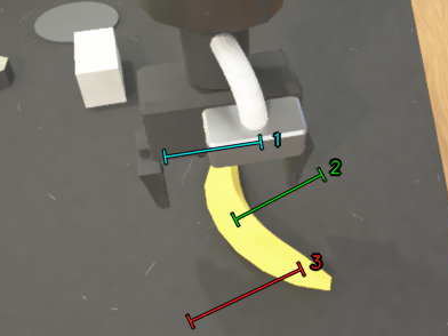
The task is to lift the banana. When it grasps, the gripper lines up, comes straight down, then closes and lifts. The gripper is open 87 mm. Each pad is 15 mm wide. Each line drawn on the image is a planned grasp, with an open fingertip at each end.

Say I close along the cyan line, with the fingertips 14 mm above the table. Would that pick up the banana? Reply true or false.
false
